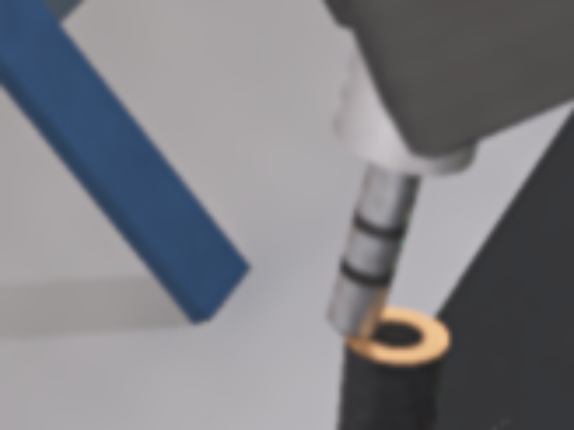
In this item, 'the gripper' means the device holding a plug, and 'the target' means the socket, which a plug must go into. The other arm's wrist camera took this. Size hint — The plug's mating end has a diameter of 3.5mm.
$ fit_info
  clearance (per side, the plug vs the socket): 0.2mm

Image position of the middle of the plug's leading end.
[350, 327]

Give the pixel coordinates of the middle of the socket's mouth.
[395, 334]

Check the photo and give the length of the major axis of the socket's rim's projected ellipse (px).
61 px

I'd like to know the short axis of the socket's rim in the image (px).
30 px

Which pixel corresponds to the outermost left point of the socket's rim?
[364, 331]

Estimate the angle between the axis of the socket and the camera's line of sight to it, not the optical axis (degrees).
60.4°

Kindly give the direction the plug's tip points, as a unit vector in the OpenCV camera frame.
[-0.21, 0.87, 0.44]

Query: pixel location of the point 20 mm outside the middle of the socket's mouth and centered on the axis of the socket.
[423, 46]

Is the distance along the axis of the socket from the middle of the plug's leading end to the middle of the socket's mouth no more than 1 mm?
Yes

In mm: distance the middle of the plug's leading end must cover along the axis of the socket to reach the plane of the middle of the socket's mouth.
0 mm

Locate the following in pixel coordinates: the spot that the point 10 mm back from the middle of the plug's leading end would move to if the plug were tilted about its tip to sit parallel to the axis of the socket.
[363, 187]

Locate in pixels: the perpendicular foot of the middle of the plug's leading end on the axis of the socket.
[395, 330]

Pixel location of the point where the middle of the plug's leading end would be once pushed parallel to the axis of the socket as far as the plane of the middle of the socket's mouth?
[350, 332]

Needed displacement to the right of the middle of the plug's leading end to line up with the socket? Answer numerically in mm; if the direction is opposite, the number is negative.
3

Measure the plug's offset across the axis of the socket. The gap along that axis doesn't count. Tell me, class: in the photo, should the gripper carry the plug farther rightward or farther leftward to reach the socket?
It should carry it farther rightward.

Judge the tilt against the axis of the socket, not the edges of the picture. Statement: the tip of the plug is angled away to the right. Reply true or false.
false

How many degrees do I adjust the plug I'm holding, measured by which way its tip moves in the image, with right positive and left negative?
9.1°
